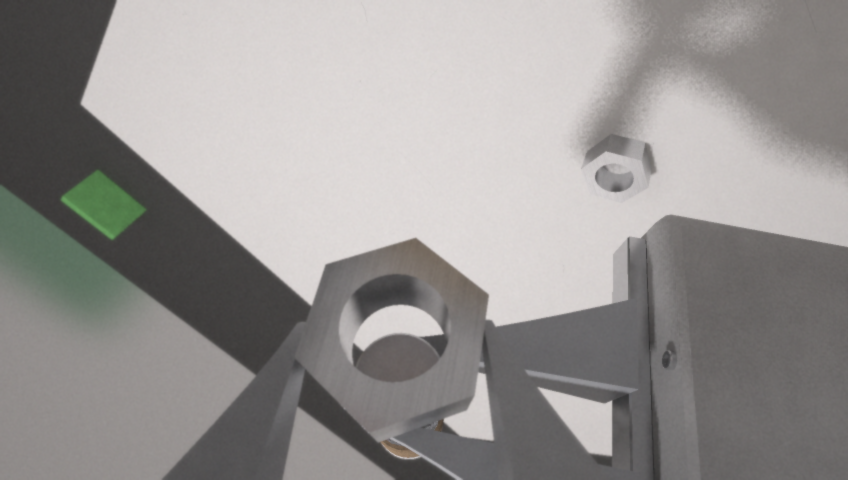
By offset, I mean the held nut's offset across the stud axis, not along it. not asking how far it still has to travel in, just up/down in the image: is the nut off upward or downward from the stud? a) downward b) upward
b
